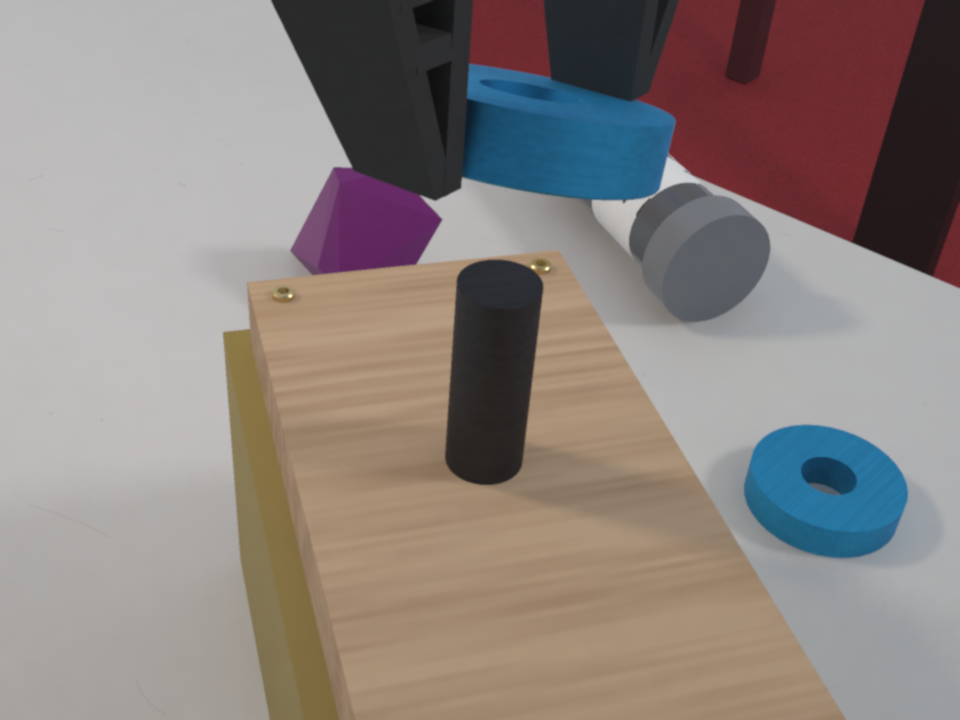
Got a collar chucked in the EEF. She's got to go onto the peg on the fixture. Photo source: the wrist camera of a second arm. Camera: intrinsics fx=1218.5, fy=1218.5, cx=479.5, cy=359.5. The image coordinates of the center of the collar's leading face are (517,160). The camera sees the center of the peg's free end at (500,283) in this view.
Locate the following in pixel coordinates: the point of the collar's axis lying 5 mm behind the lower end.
(525,120)
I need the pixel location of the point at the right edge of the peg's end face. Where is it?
(543,287)
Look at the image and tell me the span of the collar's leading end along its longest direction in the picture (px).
288
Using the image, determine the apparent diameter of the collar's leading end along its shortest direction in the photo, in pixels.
53
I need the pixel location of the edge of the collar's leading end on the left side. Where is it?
(375,133)
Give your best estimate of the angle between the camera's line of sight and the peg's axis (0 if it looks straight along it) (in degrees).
56
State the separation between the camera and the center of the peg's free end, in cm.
16.2 cm
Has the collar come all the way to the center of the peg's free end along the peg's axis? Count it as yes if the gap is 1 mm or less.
No
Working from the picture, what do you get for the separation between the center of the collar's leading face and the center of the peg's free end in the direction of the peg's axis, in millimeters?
17.9
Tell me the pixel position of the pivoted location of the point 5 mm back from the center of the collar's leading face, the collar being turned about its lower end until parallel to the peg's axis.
(520,123)
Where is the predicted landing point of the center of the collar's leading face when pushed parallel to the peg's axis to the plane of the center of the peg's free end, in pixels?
(505,280)
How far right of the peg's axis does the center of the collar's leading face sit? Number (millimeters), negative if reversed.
0.7
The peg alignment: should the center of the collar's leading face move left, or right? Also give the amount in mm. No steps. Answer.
0.7 mm left
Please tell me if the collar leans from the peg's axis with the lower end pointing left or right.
Left
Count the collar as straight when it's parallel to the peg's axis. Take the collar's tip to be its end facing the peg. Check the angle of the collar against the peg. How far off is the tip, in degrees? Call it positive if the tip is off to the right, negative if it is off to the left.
-5°
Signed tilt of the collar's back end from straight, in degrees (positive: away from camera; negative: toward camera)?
+18°
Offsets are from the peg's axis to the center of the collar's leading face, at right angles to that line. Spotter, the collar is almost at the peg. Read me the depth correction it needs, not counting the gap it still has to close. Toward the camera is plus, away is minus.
+0.9 mm
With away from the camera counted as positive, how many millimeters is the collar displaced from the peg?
0.9 mm
